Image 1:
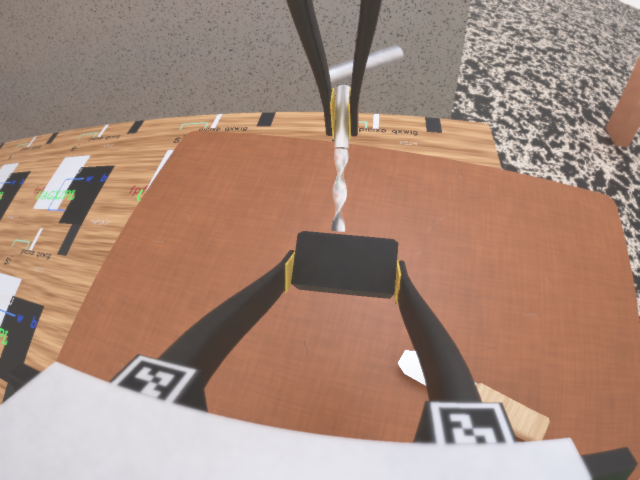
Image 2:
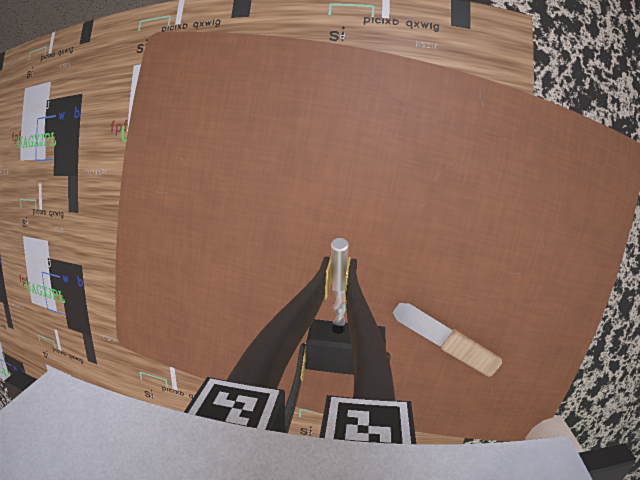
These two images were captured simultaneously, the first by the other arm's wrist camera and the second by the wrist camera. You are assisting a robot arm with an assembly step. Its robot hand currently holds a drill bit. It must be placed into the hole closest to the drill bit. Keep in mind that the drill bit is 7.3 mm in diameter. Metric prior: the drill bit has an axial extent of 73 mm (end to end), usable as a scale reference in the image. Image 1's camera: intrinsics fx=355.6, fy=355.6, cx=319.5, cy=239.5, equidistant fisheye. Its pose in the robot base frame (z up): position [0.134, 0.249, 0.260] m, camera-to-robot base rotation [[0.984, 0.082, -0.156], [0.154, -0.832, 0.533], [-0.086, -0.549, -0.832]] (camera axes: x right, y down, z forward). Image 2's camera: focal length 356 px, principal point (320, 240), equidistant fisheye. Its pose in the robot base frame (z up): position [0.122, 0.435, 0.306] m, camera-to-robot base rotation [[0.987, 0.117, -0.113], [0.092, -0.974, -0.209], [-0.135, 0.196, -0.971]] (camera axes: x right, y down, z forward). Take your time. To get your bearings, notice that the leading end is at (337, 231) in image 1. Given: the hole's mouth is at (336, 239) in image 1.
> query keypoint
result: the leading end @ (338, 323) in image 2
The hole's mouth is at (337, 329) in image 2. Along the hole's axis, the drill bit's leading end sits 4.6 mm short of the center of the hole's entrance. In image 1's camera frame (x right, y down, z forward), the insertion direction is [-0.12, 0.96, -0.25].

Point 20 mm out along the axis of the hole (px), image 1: (341, 201)

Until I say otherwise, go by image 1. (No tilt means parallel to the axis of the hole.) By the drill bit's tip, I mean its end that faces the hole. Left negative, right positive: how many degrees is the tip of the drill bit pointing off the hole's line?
4°

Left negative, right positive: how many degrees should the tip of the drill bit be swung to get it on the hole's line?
-4°
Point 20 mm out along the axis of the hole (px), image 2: (340, 303)

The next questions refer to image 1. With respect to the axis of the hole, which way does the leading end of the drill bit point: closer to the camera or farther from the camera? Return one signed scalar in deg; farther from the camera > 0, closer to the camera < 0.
20

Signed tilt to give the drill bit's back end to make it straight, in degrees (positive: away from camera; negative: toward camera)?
+20°
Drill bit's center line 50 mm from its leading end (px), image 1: (342, 130)
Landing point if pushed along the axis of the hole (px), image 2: (338, 328)
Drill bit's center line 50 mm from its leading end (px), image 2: (339, 274)
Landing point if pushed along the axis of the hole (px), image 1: (336, 240)
